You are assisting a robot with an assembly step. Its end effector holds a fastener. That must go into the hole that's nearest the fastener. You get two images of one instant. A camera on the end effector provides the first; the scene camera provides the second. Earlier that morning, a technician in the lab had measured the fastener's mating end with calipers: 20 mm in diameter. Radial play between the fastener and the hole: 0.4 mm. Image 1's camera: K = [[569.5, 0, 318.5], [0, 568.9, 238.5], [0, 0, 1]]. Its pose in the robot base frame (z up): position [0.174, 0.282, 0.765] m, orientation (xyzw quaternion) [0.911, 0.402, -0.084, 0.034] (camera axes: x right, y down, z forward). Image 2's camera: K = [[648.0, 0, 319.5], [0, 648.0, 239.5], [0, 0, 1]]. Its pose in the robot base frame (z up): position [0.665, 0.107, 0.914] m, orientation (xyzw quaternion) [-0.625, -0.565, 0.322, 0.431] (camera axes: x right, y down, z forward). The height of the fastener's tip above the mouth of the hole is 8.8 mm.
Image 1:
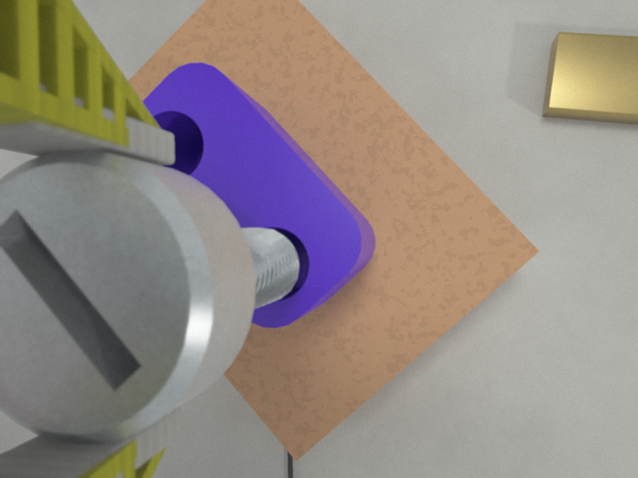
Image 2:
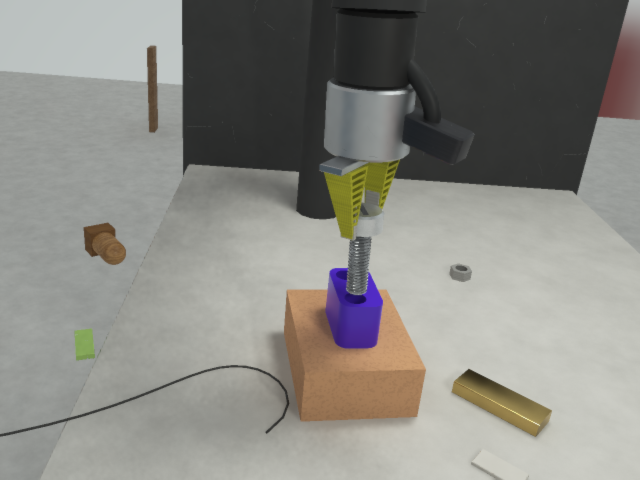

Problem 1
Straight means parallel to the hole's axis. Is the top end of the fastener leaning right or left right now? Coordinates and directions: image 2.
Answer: Left

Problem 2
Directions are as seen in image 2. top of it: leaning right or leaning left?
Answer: left

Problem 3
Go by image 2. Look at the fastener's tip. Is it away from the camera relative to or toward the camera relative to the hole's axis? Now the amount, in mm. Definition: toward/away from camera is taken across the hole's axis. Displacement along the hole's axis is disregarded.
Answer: 0.0 mm

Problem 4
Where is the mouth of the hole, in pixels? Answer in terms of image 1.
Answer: [272, 264]

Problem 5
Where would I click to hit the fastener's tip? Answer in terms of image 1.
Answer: [264, 265]

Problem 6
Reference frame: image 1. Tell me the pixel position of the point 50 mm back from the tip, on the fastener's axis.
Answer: [178, 279]

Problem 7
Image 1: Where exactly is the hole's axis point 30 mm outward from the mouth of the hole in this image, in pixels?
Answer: [238, 269]

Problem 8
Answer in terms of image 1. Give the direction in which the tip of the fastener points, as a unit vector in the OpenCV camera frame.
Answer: [0.21, -0.01, 0.98]

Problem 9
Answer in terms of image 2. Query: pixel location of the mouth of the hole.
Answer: [355, 298]

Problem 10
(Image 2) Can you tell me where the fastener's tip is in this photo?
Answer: [356, 290]

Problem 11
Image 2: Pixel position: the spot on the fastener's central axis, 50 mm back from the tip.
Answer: [360, 241]

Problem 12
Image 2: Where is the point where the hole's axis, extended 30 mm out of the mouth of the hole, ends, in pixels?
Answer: [358, 270]

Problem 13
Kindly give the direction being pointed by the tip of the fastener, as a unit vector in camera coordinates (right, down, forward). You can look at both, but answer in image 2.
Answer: [-0.05, 0.91, 0.41]

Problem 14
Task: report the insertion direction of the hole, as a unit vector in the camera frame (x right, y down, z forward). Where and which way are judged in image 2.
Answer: [-0.08, 0.90, 0.42]

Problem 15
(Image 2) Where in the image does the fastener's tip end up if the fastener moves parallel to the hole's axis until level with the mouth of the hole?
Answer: [355, 298]

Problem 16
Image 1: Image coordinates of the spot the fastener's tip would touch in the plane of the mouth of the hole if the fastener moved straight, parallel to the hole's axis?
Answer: [273, 264]
